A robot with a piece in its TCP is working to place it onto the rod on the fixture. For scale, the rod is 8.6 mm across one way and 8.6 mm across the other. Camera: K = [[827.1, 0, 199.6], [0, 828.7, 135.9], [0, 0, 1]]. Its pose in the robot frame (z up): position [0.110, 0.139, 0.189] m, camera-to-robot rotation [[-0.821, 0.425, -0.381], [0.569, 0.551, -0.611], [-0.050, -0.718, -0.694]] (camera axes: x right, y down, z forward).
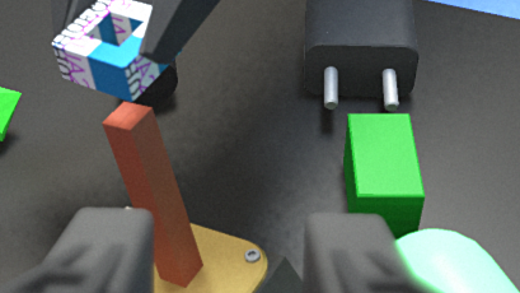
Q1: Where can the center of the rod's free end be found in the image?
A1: [127, 115]
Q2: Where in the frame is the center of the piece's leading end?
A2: [123, 64]
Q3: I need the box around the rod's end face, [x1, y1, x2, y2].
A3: [101, 101, 152, 130]
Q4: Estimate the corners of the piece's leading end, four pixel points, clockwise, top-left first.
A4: [61, 78], [114, 28], [184, 49], [132, 103]
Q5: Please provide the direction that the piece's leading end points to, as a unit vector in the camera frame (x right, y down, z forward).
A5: [0.13, 0.72, 0.68]
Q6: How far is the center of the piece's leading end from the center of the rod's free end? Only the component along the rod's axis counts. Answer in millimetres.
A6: 10.4 mm
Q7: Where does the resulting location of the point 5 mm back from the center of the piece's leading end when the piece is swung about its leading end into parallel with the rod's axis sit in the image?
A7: [117, 45]
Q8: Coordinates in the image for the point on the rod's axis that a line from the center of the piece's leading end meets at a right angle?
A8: [114, 78]
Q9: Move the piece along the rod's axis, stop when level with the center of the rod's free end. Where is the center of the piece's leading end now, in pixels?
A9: [135, 100]
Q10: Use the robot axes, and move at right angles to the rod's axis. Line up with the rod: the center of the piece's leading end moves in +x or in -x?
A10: +x
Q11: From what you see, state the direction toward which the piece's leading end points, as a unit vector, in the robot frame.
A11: [-0.06, 0.05, -1.00]
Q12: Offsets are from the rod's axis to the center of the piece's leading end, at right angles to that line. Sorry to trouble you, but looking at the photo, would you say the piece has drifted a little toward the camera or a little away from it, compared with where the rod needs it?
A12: away
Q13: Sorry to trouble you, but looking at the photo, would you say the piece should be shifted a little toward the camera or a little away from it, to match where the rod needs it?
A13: toward
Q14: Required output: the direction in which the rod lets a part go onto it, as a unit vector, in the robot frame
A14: [-0.08, 0.20, -0.98]
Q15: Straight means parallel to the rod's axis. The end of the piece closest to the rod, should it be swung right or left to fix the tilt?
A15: It should be swung right.
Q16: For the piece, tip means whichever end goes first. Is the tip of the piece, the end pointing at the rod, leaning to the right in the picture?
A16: No
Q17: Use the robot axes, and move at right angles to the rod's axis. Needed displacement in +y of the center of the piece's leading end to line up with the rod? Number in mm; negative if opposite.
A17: +3.5
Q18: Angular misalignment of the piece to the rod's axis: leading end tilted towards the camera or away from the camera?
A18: Away
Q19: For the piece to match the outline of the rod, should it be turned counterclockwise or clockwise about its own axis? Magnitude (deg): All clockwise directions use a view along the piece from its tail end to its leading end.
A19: 0 deg
